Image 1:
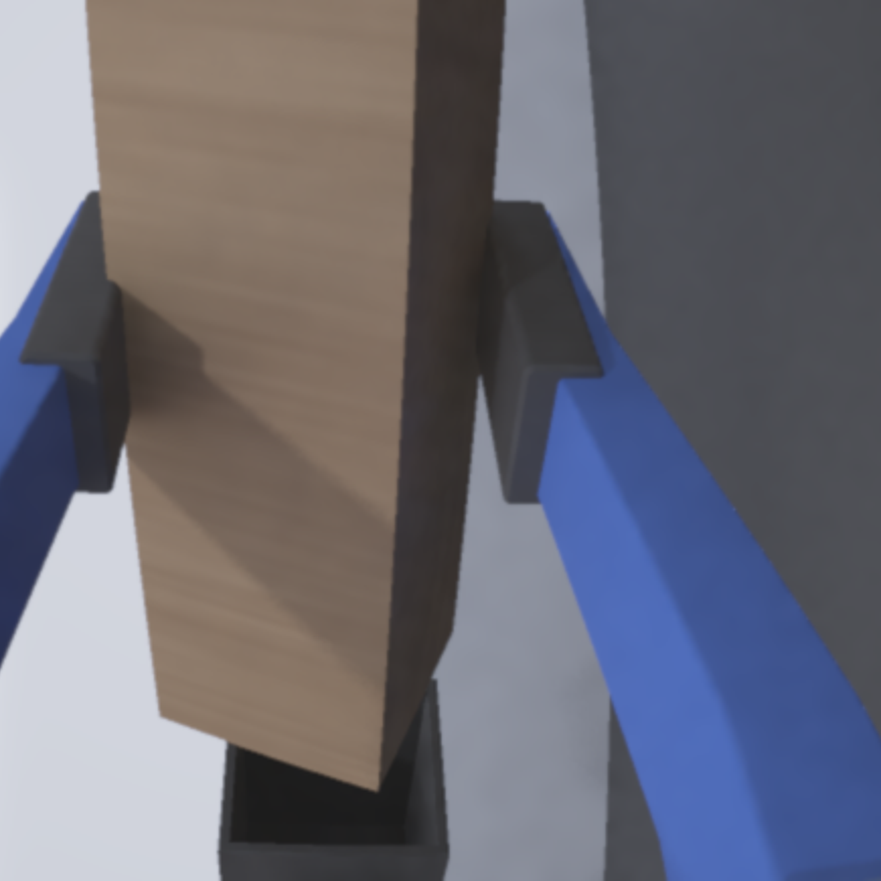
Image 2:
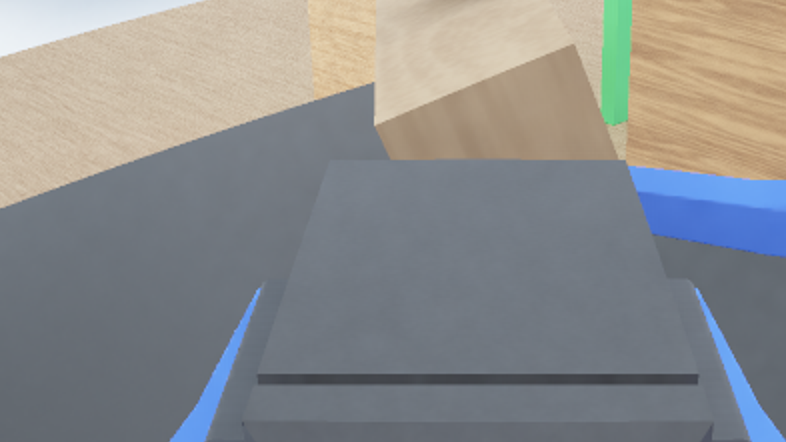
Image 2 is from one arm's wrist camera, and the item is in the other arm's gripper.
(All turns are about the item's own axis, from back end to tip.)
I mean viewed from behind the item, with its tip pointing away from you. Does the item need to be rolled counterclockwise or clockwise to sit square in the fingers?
Counterclockwise

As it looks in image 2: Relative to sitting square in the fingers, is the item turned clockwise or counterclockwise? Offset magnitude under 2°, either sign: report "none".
Counterclockwise

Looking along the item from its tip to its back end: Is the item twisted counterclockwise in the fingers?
Yes

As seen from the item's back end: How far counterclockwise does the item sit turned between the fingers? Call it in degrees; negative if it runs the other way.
-22
